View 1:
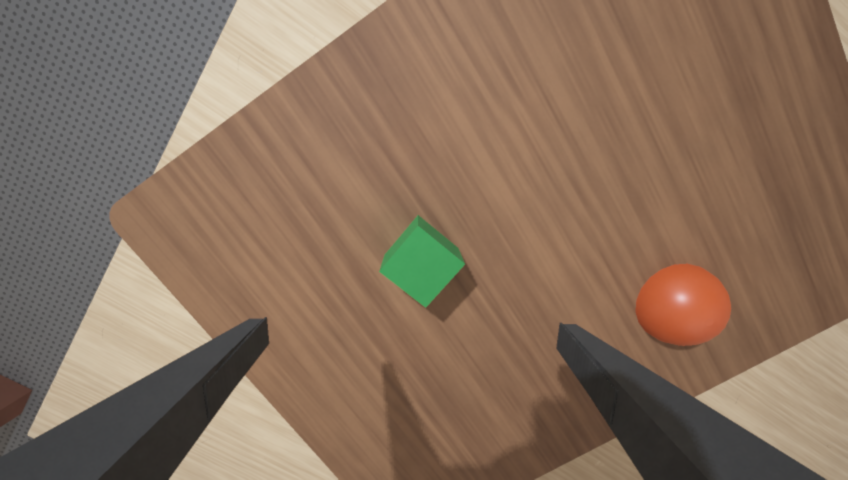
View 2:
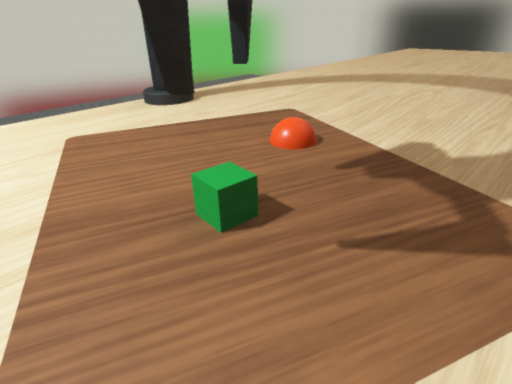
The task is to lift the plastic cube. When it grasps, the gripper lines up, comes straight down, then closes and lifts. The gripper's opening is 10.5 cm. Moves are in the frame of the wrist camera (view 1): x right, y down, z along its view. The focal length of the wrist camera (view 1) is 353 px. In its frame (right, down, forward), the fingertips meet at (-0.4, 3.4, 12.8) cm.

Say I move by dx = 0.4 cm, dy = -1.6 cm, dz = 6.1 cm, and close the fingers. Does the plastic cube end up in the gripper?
No

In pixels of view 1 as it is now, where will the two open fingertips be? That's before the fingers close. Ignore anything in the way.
(325, 271) and (521, 275)

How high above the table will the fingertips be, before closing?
3.8 cm
